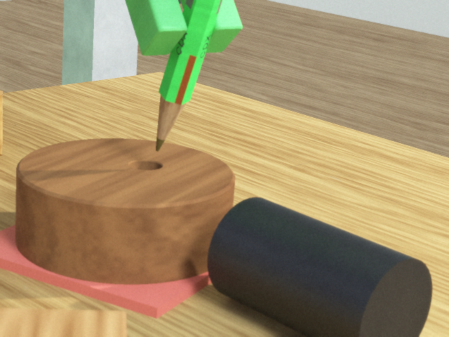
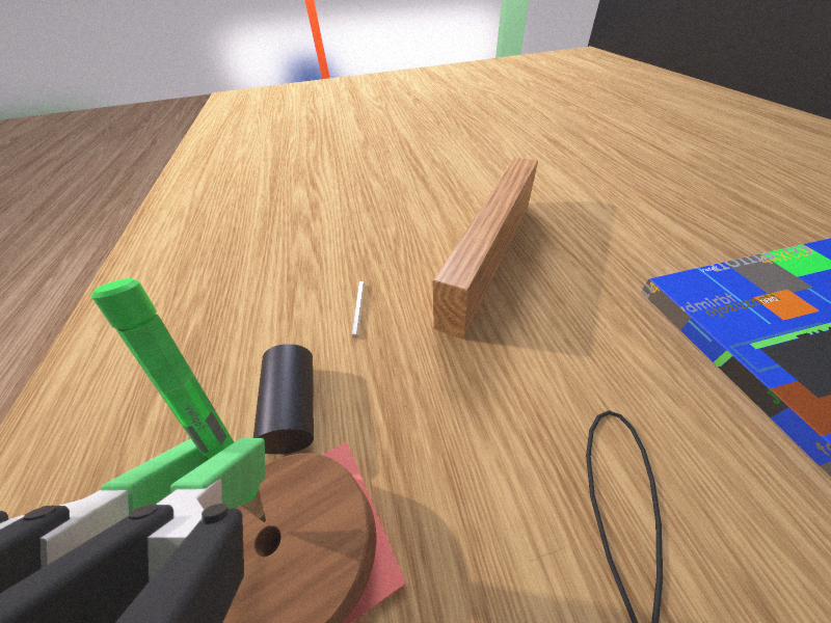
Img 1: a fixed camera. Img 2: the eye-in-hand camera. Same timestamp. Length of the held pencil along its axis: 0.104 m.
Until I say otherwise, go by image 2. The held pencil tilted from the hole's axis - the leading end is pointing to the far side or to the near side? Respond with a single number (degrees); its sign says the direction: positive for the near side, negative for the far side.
10
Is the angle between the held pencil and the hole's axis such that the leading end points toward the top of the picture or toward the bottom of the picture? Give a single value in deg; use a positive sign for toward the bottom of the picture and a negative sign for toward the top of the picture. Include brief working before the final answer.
Leading end at x=264, y=521
50 mm back along its center line: x=210, y=436
If it were straight, that would be at x=196, y=486
The difference has a component of 53.8 px toward the top of the picture
At about 4.03 px/mm, that's 53.8 / 4.03 = 13.3 mm
Its rear end leans asin(13.3 / 50) = 15° that way, so its leading end points toward the bottom of the picture
=> 15
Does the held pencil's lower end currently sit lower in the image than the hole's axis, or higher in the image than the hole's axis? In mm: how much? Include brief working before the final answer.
Leading end at x=264, y=521, hole at x=267, y=541
Gap along the axis ≈ 6.3 mm
Pushed straight in, it lands at x=270, y=524
Its miss has a component of 16.8 px toward the top of the picture
Scale that way ≈ 3.15 px/mm
Offset = 16.8 / 3.15 = 5.3 mm
=> higher, 5.3 mm
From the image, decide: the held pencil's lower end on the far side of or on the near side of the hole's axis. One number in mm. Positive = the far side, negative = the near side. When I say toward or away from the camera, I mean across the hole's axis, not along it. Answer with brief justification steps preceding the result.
Image 2: leading end at x=264, y=521, hole at x=267, y=541
Image 1: leading end at x=157, y=150, hole at x=145, y=164
Let g be the gap along the axis, d the offset away from image 2's camera, and s the offset downward in image 2
s ≈ -5.3 mm
In image 2 it looks 4.6 mm out along the axis: 0.41 g + 0.91 d + 0.03 s = 4.6
In image 1 it looks 4.5 mm out along the axis: 0.95 g + 0.05 d + 0.3 s = 4.5
Solving: g = 6.3 mm, d = 2.4 mm
=> 2.4
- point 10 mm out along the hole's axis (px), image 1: x=147, y=133
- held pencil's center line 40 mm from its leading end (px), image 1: x=193, y=34
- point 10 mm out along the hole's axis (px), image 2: x=257, y=537
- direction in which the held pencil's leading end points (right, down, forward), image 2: [0.13, 0.86, 0.49]
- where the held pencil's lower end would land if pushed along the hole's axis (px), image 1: x=156, y=170
